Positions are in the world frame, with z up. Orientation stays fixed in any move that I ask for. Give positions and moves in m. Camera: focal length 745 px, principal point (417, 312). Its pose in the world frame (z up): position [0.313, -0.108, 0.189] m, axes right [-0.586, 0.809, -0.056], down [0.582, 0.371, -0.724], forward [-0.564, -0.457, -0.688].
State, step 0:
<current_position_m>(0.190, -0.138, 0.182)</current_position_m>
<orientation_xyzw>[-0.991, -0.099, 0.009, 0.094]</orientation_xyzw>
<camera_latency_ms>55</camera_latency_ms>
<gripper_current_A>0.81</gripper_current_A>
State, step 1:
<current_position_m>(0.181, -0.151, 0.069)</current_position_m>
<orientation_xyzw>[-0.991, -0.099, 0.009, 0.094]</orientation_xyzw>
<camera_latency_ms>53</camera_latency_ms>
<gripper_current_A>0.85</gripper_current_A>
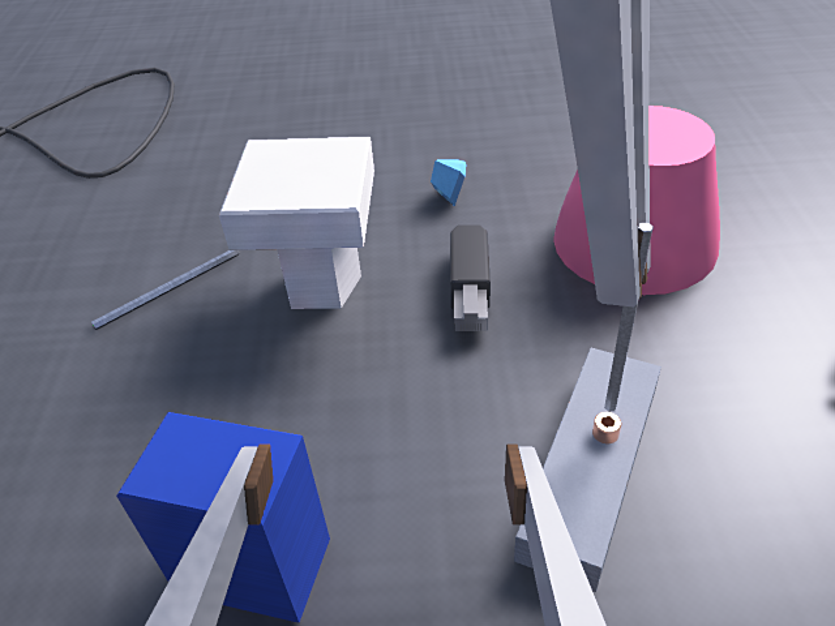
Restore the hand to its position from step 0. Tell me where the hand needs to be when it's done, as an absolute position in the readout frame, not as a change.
(0.190, -0.138, 0.182)
